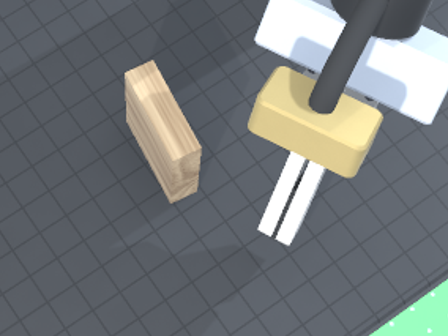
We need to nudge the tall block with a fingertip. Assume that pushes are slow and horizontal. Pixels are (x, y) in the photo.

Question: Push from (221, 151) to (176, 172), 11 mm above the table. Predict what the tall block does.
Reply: It slides, and turns clockwise by about 30° (seen from above).
